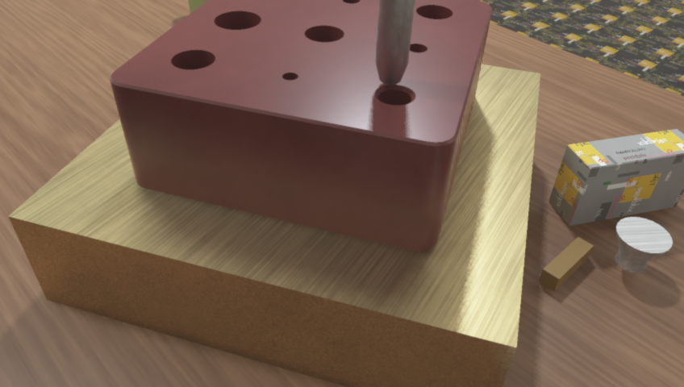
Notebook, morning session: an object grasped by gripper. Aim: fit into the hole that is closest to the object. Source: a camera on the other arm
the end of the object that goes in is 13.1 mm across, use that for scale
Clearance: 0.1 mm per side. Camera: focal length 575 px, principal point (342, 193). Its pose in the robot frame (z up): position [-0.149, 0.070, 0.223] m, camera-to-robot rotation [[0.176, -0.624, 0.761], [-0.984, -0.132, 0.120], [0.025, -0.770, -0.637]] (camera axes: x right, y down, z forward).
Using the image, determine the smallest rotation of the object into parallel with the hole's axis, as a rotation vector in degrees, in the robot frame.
[0, 0, 0]
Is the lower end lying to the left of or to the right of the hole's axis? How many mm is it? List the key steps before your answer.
Lower end at (390, 79), hole at (395, 94)
Gap along the axis ≈ 2.5 mm
Pushed straight in, it lands at (389, 84)
Its miss has a component of 6.3 px to the left
Scale that way ≈ 2.49 px/mm
Offset = 6.3 / 2.49 = 2.5 mm
Answer: 2.5 mm left
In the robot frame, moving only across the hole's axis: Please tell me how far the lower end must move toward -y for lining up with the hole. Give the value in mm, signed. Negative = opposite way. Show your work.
Move to the right ≈ 2.5 mm, along [0.06, -1.00, 0.00]
Move further from the camera ≈ -7.7 mm, along [1.00, 0.06, 0.00]
y: 2.5 × -1.0 + -7.7 × 0.06 = -3.0 mm
Answer: +3.0
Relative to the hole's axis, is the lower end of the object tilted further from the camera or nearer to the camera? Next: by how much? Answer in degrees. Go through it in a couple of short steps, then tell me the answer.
If it were straight, the object would be seen about 62° from end-on
It's seen about 62° from end-on
Its tail end leans 62 - 62 = 0°
Answer: 0 degrees
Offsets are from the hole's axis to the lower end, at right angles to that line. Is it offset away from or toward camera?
Away
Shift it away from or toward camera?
Toward
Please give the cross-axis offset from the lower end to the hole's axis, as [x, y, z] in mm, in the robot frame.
[-7.6, -3.0, 0.0]
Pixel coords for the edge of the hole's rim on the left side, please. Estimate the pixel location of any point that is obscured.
(378, 93)
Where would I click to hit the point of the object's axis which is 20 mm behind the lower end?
(394, 32)
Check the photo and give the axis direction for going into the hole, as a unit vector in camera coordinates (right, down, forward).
[-0.03, 0.77, 0.64]
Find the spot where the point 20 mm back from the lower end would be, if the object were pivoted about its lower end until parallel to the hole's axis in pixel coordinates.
(394, 32)
